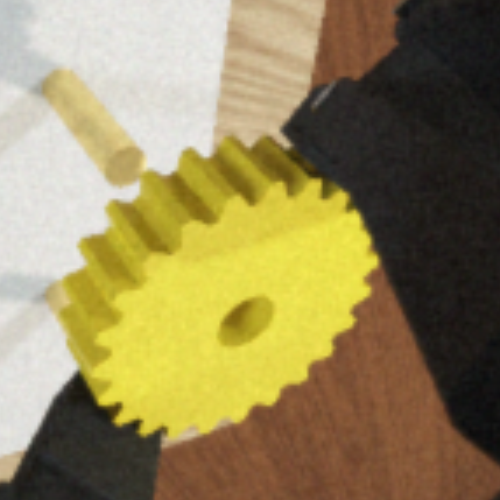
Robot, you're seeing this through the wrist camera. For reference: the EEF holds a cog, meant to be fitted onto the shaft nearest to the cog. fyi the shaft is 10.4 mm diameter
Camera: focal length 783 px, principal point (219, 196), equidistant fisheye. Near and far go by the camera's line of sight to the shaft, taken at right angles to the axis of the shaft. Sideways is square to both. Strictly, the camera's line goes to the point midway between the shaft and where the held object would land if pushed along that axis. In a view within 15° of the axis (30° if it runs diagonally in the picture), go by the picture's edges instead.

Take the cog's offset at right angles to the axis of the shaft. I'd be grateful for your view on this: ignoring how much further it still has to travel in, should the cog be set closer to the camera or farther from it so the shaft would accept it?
farther

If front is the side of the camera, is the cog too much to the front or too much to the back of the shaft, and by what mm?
Too much to the front, 3.0 mm.
